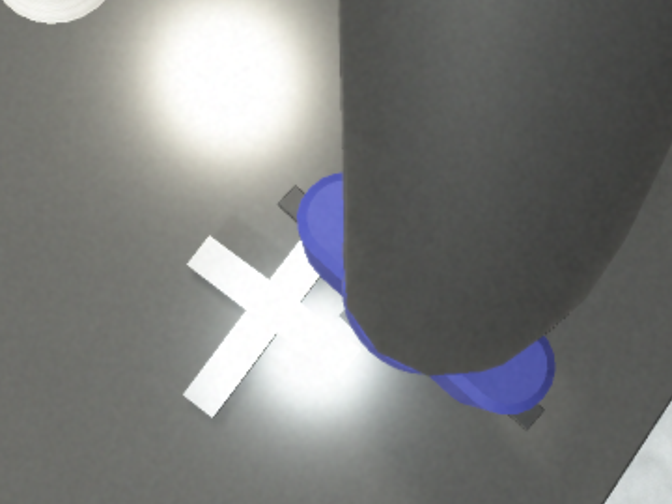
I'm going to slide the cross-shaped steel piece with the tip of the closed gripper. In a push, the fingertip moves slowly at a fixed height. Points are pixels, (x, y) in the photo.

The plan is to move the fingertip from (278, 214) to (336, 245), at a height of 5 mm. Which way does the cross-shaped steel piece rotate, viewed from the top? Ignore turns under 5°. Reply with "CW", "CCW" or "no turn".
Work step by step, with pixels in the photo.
In the photo, it goes mostly right.
The center of mass is at (273, 307).
The push's line passes above the center of mass.
Pushing right, above the center of mass, turns it clockwise.
Answer: CW
